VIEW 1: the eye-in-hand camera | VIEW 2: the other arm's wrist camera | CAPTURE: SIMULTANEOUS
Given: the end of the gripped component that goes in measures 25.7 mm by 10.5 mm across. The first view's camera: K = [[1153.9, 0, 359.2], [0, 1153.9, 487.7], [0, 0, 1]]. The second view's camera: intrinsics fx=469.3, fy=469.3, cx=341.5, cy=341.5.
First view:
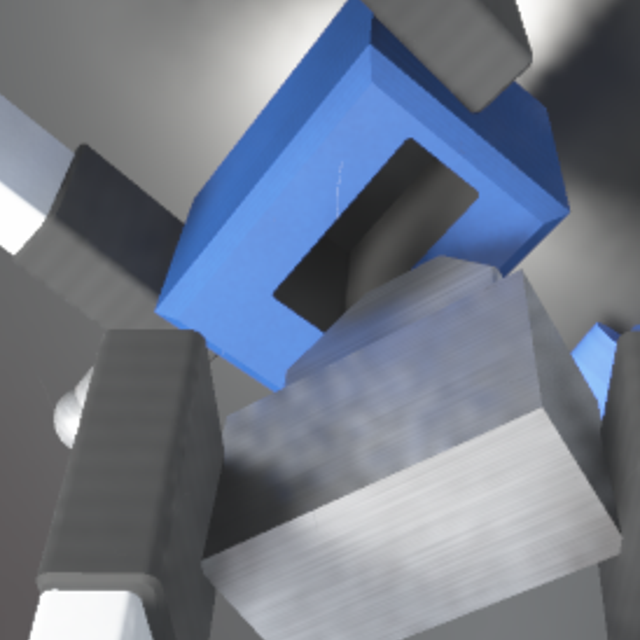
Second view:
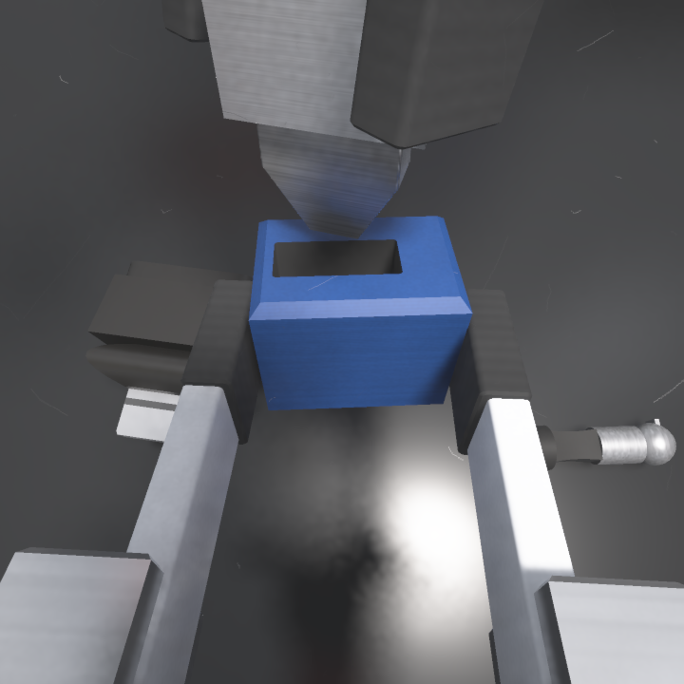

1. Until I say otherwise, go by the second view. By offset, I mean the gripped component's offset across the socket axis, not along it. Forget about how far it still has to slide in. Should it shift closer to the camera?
Yes
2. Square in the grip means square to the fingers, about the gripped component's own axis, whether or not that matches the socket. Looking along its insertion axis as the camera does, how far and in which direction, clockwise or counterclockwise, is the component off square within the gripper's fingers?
It's 30° counterclockwise off square in the fingers.
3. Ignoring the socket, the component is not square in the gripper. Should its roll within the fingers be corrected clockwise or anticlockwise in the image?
Clockwise
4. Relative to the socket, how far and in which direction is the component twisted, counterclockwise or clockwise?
It's twisted 20° clockwise.
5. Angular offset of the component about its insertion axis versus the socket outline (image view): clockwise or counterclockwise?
clockwise
